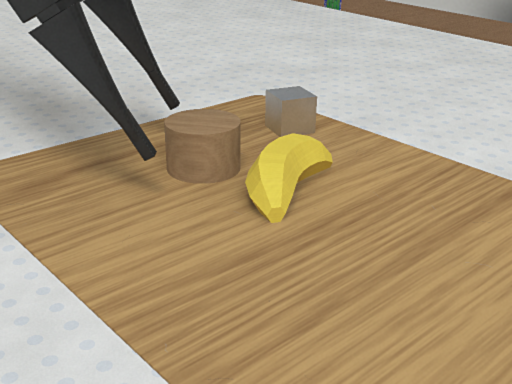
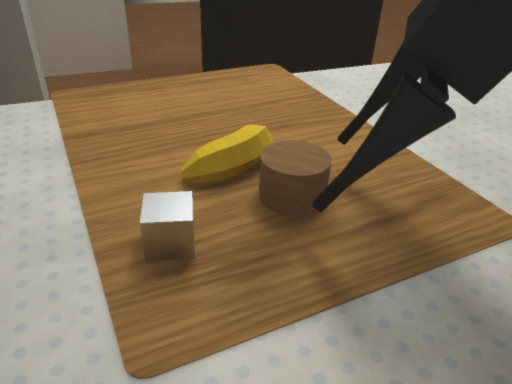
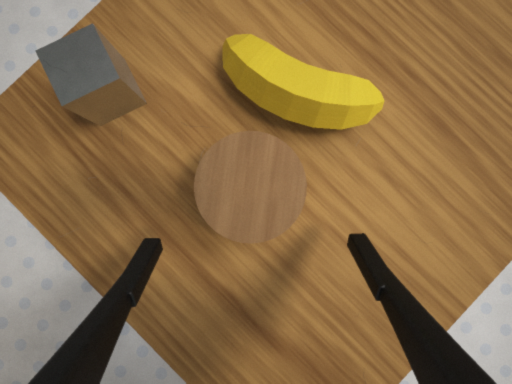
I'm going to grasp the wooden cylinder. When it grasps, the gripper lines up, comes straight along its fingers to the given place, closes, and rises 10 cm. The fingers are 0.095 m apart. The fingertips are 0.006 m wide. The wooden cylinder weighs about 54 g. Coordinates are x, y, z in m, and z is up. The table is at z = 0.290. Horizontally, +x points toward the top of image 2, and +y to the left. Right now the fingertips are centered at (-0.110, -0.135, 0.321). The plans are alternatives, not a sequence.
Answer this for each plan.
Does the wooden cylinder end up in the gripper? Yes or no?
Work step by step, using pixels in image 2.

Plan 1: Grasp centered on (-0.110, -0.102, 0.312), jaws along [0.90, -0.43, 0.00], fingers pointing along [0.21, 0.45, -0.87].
Open fingertips: (261, 210) and (307, 152)
Their height above the table: 0.022 m
Way in: clear.
The fingers overlap it by 0.020 m from their tips.
Width at the pads: 0.055 m
Once gripped, the pads press on it head-on.
Weight: about 54 g
Center of mass: (294, 176)
The pads can hold that.
Answer: Yes

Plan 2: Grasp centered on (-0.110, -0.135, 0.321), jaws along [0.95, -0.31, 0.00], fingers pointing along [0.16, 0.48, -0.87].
Open fingertips: (318, 202) and (340, 142)
Their height above the table: 0.031 m
Way in: clear.
The fingers overlap it by 0.004 m from their tips.
They only catch its edge, so the first finger pushes it aside.
Answer: No

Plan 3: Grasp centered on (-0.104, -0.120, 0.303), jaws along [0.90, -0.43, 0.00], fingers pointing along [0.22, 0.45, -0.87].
Open fingertips: (285, 216) and (326, 158)
Their height above the table: 0.013 m
Way in: clear.
The fingers overlap it by 0.029 m from their tips.
Width at the pads: 0.051 m
Once gripped, the pads press on it about 20° from head-on.
Weight: about 54 g
Center of mass: (294, 176)
The pads can hold that.
Answer: Yes

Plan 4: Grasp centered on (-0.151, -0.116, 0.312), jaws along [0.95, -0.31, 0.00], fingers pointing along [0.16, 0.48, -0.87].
Open fingertips: (294, 251) and (323, 176)
Their height above the table: 0.022 m
Way in: a finger hits the wooden cylinder at (331, 160).
Answer: No

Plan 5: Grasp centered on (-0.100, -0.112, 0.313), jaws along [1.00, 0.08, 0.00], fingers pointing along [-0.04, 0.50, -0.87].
Open fingertips: (291, 143) and (310, 205)
Their height above the table: 0.023 m
Way in: clear.
The fingers overlap it by 0.018 m from their tips.
Width at the pads: 0.054 m
Once gripped, the pads press on it about 5° from head-on.
Weight: about 54 g
Center of mass: (294, 176)
The pads can hold that.
Answer: Yes

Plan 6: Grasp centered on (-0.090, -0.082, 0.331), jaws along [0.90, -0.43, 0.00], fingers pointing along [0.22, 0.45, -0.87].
Open fingertips: (235, 171) and (285, 122)
Their height above the table: 0.041 m
Way in: clear.
Between the pads: nothing. They close 0.002 m short of it.
Answer: No
